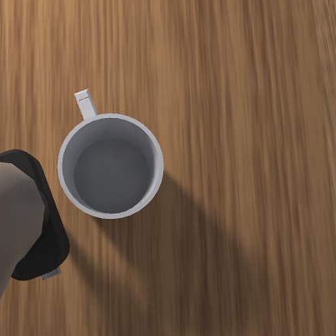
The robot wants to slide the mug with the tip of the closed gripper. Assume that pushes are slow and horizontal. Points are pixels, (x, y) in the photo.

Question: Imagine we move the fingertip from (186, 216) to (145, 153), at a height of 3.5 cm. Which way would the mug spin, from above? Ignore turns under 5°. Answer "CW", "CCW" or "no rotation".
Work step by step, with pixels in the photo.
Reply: In the photo, it goes mostly up.
The center of mass is at (109, 165).
The push's line passes right of the center of mass.
Pushing up, right of the center of mass, turns it counterclockwise.
Answer: CCW
